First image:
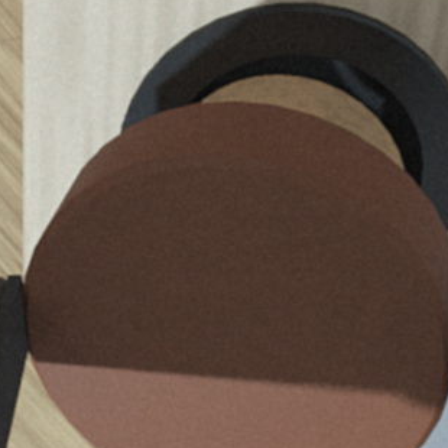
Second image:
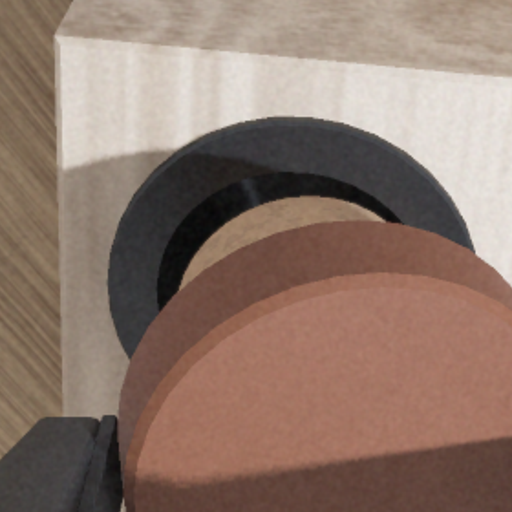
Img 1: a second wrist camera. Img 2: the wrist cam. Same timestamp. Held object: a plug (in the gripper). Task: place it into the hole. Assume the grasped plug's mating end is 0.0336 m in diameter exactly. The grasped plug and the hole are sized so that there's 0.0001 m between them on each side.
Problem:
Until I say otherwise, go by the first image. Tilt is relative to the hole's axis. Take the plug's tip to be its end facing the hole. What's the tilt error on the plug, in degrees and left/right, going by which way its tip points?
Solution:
11° right
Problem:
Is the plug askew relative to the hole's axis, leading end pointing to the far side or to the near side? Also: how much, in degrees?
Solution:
far side, 1°
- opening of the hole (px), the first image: [293, 174]
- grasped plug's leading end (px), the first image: [286, 185]
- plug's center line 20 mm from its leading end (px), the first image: [258, 270]
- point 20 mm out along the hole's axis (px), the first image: [298, 259]
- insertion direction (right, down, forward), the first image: [0.00, -0.58, 0.82]
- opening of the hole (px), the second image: [293, 299]
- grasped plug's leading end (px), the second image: [301, 312]
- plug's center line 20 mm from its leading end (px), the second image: [330, 400]
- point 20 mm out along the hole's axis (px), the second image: [287, 385]
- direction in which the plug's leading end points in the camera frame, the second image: [-0.19, -0.56, 0.81]
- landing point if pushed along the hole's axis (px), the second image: [301, 300]
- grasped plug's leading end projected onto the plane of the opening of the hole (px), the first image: [285, 173]
